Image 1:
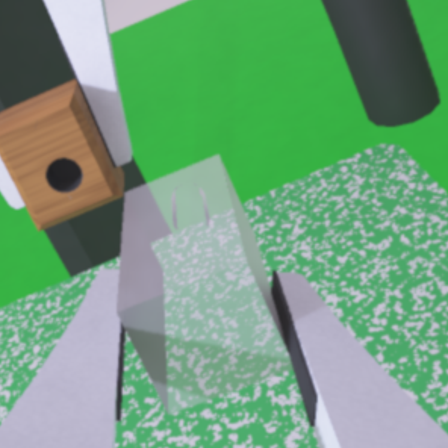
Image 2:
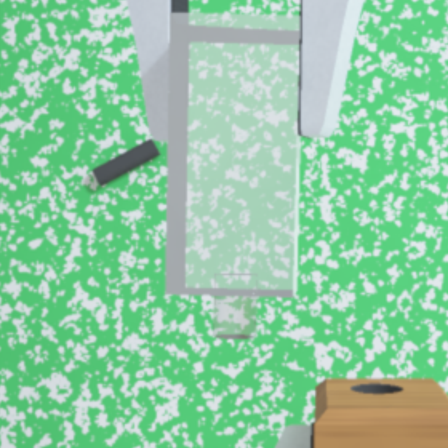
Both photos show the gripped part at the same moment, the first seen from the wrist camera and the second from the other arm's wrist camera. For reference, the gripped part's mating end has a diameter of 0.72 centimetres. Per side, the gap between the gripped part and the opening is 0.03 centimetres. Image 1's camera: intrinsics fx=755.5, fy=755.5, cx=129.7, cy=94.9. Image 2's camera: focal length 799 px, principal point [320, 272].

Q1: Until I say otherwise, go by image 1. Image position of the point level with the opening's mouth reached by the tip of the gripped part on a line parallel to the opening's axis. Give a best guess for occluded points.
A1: [186, 187]
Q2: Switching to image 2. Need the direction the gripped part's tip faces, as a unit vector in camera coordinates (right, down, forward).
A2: [-0.02, 1.00, 0.04]
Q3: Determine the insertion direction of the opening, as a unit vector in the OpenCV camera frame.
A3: [0.00, 1.00, 0.05]
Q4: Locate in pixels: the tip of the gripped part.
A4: [234, 336]
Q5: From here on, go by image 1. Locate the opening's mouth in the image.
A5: [64, 175]
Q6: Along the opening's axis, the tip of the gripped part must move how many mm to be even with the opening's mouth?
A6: 6.1 mm
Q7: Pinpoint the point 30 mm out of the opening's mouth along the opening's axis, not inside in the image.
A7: [48, 234]
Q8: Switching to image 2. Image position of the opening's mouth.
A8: [376, 388]
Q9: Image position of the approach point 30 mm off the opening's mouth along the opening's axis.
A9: [377, 190]
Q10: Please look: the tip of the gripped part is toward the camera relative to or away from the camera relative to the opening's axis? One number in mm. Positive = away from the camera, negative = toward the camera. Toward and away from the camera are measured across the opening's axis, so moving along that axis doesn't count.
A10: 13.9
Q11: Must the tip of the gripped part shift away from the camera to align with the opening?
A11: No
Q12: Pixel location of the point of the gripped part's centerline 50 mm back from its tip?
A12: [240, 37]
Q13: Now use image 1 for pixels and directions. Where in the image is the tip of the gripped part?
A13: [188, 198]
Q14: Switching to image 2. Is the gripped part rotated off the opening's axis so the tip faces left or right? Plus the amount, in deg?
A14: Left, 1°
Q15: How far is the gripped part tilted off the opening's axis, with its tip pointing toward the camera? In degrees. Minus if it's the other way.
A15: 1
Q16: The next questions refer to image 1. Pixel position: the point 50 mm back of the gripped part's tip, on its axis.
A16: [205, 336]
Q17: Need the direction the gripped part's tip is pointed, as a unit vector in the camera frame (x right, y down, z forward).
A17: [0.02, -0.27, 0.96]
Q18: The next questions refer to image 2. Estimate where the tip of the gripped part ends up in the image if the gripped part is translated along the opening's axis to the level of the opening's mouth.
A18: [234, 372]
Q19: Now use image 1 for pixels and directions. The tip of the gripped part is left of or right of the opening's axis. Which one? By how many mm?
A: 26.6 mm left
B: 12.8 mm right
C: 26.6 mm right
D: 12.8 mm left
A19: C
